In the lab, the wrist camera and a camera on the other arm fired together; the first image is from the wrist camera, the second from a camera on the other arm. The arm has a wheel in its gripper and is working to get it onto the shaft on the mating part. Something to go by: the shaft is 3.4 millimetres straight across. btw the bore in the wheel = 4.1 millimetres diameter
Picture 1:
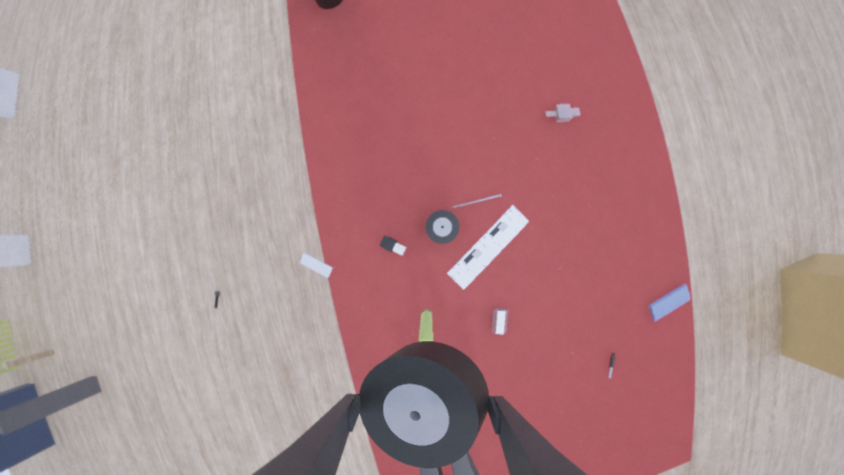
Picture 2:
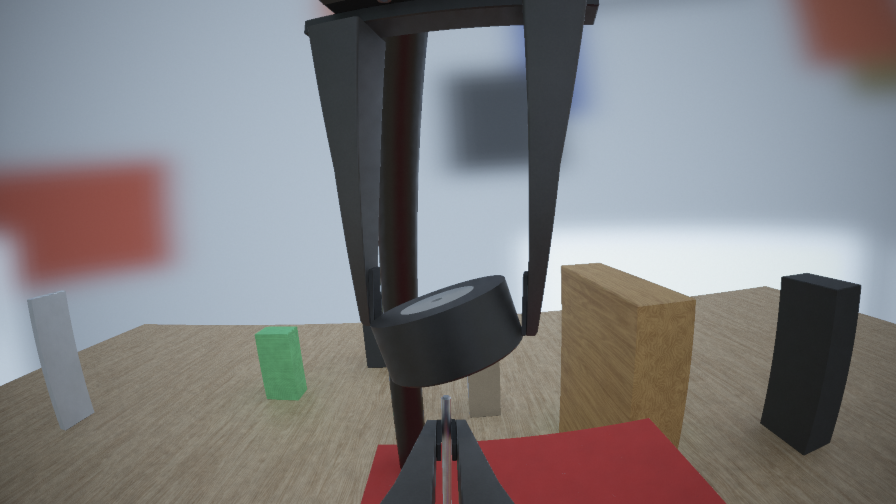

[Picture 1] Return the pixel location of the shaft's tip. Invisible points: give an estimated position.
(424, 383)
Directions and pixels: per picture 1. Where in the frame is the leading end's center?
(433, 394)
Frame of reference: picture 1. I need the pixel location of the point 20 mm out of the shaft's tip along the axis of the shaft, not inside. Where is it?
(423, 402)
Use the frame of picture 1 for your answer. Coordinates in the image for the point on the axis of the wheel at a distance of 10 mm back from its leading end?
(424, 404)
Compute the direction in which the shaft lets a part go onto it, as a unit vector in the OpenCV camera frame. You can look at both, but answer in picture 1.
[0.02, 0.00, 1.00]
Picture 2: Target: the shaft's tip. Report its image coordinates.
(446, 396)
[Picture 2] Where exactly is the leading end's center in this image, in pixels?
(457, 355)
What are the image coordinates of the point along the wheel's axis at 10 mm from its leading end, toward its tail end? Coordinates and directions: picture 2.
(447, 328)
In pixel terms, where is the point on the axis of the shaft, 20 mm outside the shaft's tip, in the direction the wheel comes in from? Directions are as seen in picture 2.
(445, 341)
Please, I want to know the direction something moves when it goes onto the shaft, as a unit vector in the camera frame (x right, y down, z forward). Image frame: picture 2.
[0.01, 0.99, 0.10]
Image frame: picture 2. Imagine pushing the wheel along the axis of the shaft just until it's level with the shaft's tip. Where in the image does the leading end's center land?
(457, 395)
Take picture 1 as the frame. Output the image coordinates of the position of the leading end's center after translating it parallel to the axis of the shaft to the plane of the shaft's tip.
(432, 381)
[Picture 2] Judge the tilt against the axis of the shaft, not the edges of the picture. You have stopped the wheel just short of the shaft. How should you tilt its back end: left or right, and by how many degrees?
Right, 19°
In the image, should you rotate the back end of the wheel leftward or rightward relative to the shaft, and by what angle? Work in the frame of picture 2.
Rightward, 19°
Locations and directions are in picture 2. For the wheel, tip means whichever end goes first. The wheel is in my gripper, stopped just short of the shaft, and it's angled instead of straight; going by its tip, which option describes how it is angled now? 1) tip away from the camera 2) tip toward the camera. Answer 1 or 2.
2
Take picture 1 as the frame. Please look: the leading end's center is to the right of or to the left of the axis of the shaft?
right
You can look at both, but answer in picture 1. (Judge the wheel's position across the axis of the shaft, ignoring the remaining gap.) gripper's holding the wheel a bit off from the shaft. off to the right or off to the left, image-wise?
to the right
